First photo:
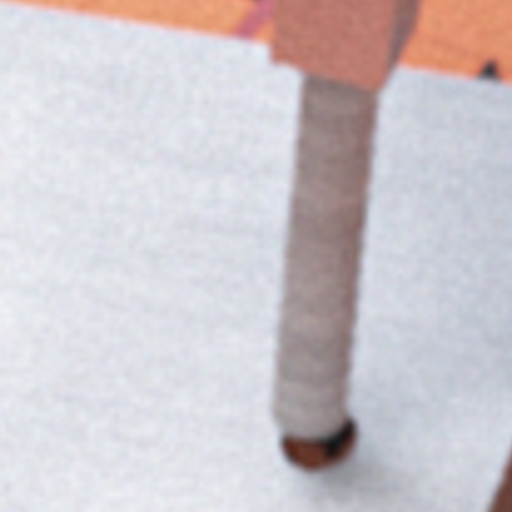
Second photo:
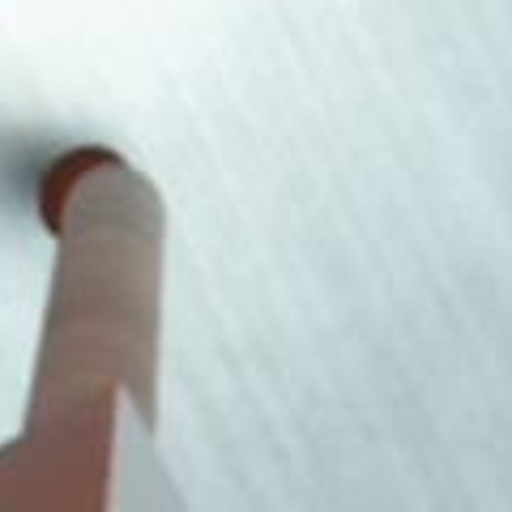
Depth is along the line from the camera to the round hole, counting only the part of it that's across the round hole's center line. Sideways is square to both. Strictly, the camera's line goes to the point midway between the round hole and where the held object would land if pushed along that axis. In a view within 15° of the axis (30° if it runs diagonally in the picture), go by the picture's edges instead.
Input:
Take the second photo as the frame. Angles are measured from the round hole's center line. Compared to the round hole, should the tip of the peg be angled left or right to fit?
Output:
Left.
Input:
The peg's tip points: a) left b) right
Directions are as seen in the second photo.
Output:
b
